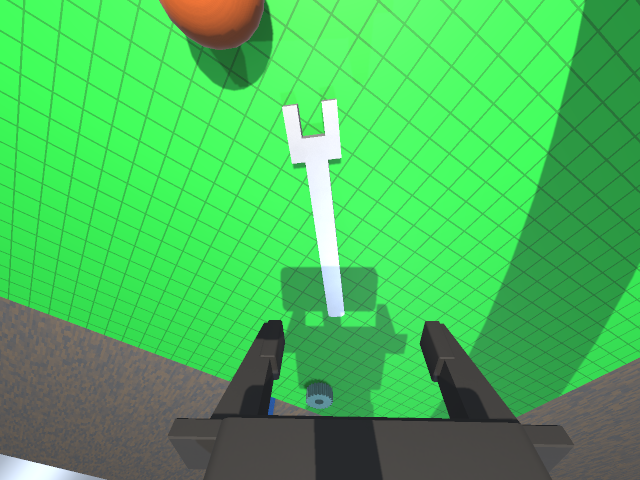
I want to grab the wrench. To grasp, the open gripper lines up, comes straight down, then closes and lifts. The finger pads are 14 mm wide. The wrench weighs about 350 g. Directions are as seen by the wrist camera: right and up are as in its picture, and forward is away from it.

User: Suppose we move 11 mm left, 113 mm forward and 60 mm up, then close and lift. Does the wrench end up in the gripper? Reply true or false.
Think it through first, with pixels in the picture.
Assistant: Open fingertips: (287, 222) and (362, 222)
Their height above the table: 8 mm
Way in: clear.
The fingers overlap it by 3 mm from their tips.
Width at the pads: 18 mm
Once gripped, the pads press on it head-on.
Weight: about 350 g
Center of mass: (324, 221), 0 mm horizontally from the middle of where it's gripped
The pads can hold that.
Answer: true

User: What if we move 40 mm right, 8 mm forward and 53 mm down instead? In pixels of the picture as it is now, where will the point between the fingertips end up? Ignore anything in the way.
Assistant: (429, 430)

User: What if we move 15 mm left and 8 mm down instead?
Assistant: (320, 347)
